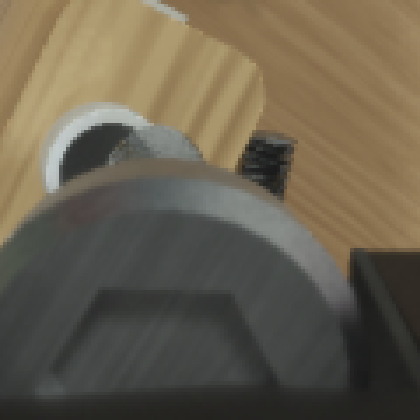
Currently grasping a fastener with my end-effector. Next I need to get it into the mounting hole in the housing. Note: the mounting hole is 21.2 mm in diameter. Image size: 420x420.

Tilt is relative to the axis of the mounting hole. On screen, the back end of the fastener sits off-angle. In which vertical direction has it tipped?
Up
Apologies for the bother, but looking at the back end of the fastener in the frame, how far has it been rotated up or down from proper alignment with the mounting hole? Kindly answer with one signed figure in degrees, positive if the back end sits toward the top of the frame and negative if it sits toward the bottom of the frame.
+7°
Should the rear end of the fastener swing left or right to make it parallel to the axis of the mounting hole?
right
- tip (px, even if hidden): (156, 173)
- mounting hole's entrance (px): (109, 172)
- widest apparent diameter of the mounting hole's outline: 102 px
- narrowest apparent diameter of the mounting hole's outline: 95 px
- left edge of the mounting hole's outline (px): (59, 176)
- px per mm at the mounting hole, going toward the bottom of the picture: 4.7
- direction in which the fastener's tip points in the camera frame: [0.01, -0.16, 0.99]
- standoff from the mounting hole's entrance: 11 mm
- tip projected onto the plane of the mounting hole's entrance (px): (141, 160)
